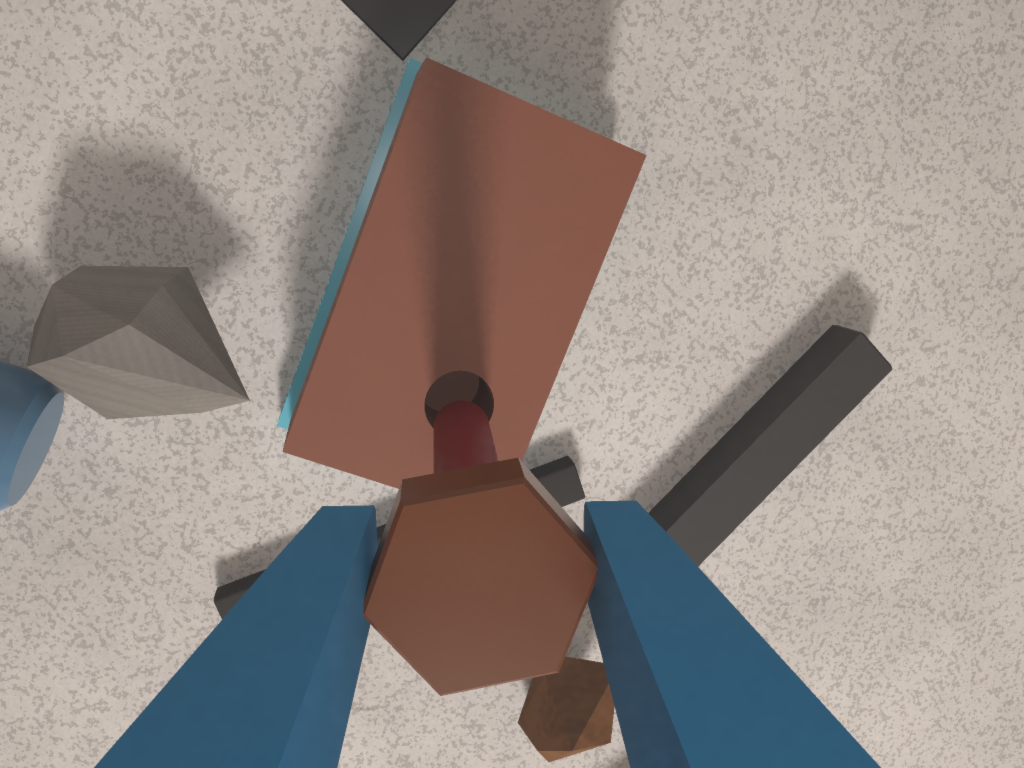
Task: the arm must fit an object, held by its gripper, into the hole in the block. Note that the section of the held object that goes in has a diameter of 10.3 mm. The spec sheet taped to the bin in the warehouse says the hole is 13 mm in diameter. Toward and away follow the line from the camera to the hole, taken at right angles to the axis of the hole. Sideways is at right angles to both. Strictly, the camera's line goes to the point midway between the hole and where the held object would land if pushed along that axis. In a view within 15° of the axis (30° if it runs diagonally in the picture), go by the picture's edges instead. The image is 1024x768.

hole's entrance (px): x=459, y=405
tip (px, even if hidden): x=461, y=425
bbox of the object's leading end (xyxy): [439, 405, 482, 446]
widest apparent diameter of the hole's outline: 70 px
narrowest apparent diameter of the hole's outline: 67 px
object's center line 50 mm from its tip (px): x=473, y=521
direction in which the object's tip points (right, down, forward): [-0.09, -0.20, 0.98]

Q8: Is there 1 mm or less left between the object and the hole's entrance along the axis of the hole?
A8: yes
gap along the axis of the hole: 1 mm

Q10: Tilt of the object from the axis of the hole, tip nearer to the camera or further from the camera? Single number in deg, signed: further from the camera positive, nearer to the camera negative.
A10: 3

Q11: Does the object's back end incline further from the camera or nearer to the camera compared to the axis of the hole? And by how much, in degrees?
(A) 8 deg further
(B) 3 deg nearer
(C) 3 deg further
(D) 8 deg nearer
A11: B

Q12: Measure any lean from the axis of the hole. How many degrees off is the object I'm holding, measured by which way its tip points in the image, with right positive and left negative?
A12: 4°

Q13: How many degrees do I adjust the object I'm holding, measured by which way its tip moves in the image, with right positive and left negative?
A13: -4°

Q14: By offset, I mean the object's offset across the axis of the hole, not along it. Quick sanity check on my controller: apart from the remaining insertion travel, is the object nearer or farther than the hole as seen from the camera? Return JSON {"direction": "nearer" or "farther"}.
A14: {"direction": "farther"}

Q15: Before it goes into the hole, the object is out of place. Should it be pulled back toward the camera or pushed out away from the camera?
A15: Pulled back
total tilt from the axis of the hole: 5 deg
